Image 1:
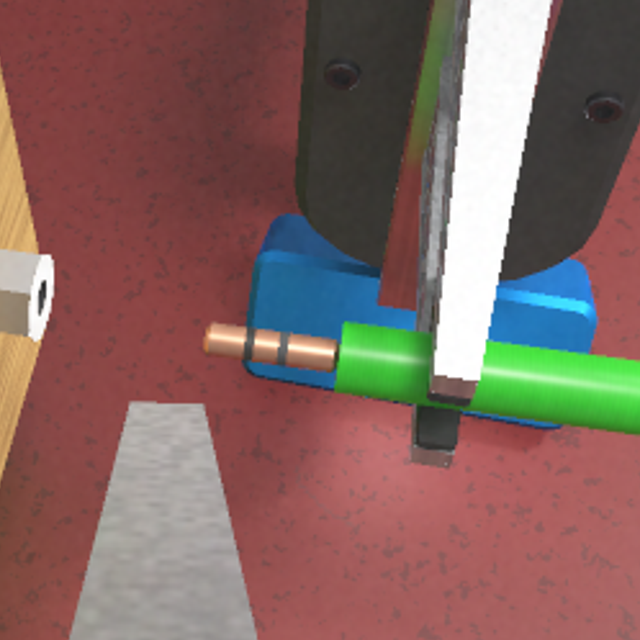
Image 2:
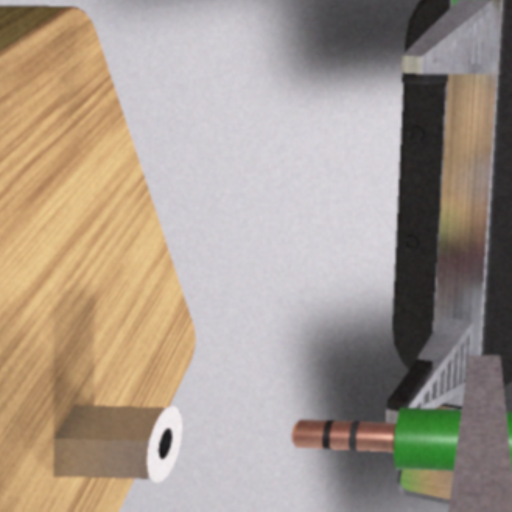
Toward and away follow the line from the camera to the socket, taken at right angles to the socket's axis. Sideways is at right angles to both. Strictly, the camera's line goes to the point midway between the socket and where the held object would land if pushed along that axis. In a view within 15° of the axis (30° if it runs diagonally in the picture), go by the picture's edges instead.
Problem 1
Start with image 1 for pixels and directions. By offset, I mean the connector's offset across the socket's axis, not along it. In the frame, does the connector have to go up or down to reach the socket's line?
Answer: It has to go up in the frame.
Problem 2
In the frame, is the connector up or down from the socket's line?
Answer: It's down from the line in the frame.
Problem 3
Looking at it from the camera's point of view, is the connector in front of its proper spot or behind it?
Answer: behind
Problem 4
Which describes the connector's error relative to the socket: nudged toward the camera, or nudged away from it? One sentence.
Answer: It's nudged away from the camera.
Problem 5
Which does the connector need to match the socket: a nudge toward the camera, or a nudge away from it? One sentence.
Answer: It needs a nudge toward the camera.
